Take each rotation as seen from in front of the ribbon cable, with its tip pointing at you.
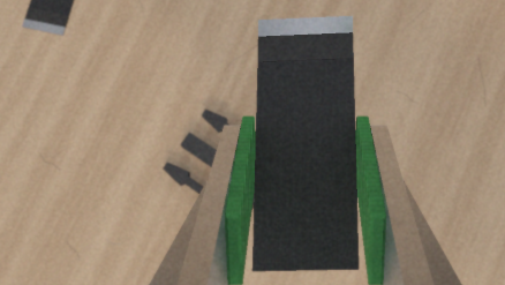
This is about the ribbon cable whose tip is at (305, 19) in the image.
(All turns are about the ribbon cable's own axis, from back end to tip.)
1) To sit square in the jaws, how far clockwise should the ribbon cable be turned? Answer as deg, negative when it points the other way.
-5
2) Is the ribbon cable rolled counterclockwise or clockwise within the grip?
Clockwise
